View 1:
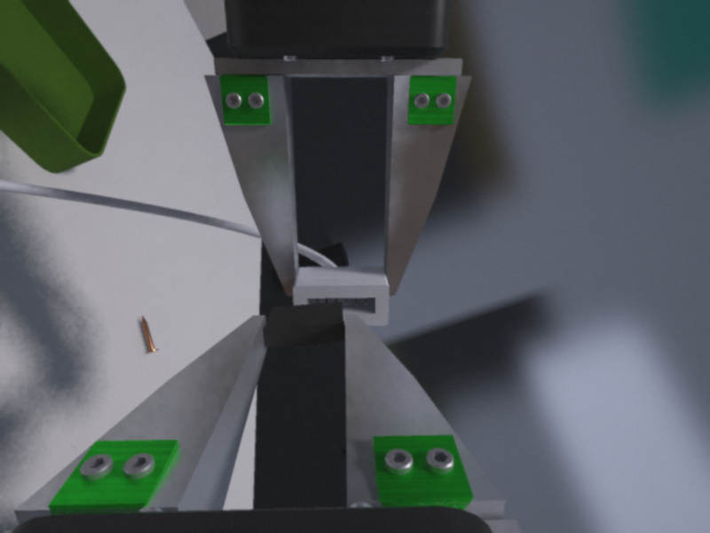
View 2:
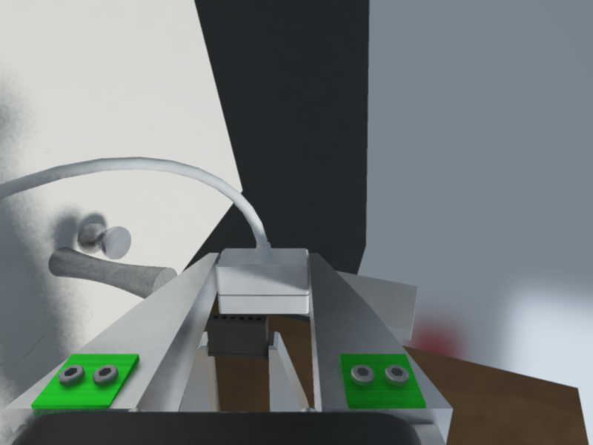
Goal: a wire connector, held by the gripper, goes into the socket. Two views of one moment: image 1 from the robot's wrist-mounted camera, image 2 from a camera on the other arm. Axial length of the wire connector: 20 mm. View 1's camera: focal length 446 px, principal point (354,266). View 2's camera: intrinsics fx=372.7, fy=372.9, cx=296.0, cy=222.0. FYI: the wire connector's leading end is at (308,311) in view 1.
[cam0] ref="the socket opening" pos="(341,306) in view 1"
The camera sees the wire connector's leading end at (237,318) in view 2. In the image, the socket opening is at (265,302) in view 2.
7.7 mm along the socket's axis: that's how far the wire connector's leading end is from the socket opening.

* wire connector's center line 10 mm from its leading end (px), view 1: (306,322)
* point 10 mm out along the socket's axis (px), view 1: (341,316)
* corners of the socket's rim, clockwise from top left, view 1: (306,298), (375,297), (375,313), (307,314)
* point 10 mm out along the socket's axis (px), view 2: (265,320)
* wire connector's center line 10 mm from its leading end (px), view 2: (238,335)
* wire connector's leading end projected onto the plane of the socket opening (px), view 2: (236,303)
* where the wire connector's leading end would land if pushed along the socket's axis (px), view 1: (309,303)

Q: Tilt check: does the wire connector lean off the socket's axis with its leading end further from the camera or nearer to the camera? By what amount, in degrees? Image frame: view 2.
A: 0°

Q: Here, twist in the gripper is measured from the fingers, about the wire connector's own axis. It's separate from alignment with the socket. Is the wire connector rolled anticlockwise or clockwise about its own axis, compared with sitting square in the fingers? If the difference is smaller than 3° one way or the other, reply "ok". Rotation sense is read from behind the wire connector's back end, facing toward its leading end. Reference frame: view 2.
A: anticlockwise

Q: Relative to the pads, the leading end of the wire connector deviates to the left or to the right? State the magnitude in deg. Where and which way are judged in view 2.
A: 0°

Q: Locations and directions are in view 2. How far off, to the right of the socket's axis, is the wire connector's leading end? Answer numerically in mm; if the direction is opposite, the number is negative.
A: -13.5

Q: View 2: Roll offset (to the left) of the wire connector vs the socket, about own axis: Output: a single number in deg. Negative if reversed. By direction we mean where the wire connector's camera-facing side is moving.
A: +4

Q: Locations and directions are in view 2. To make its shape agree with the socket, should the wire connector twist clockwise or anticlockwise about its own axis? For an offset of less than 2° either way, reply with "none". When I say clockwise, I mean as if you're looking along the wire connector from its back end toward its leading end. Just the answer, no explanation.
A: clockwise

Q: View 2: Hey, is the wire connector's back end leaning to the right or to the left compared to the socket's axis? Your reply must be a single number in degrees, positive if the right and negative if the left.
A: 0

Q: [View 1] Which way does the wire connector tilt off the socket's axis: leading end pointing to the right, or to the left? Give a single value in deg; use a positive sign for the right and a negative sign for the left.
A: 0

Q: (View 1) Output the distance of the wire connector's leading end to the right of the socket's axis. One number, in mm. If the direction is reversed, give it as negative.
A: -13.5
